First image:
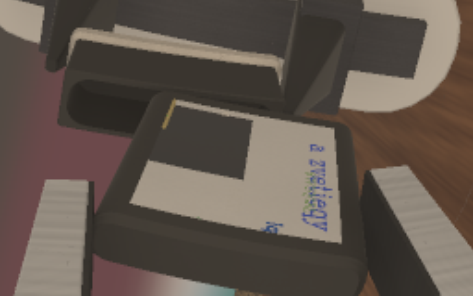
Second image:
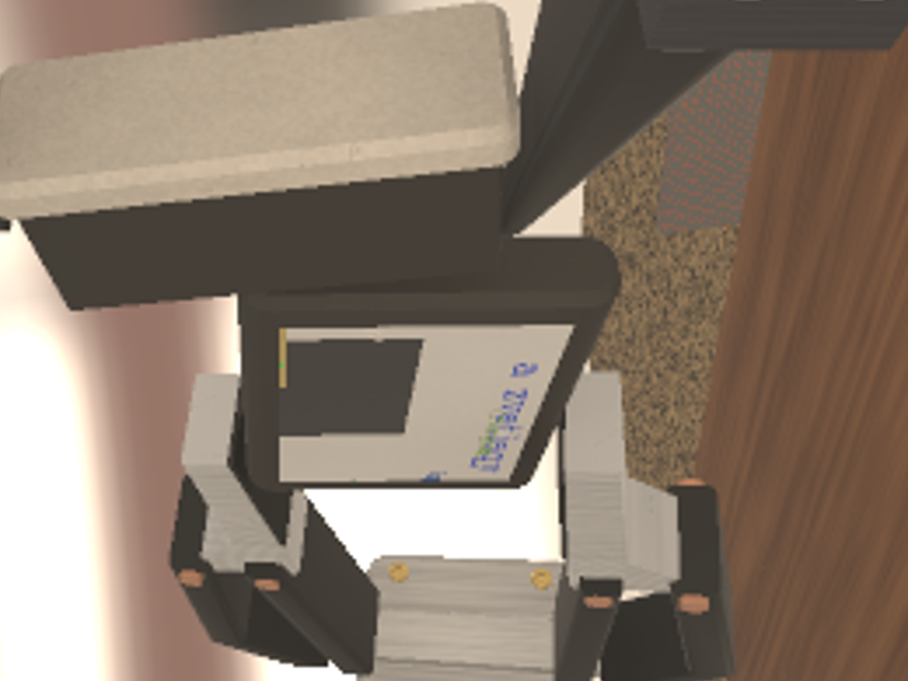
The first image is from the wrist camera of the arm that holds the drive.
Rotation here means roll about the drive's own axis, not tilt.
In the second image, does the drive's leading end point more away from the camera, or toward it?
toward
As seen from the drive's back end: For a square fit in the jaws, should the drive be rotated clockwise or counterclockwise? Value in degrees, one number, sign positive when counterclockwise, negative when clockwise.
8
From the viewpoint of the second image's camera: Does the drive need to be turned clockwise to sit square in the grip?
yes
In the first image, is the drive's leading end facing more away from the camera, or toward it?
away
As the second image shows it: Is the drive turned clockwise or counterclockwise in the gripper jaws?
counterclockwise
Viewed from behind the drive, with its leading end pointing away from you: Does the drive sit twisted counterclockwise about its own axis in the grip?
no
